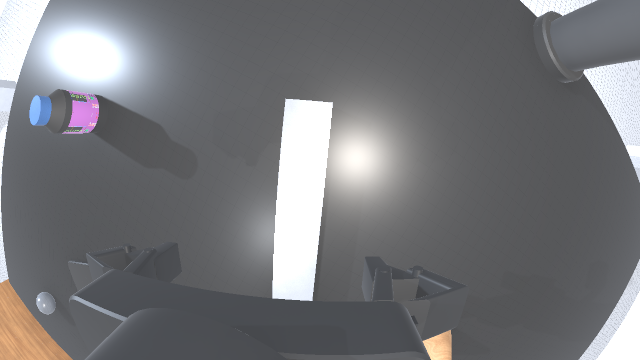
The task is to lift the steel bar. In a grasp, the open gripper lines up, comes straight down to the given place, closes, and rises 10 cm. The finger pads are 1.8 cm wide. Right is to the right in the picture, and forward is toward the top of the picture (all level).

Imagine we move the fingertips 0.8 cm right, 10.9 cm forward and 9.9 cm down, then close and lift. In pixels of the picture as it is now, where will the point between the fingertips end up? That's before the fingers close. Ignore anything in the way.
[298, 86]

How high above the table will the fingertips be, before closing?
0.8 cm

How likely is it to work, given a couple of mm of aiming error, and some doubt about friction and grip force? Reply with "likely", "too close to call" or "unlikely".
unlikely
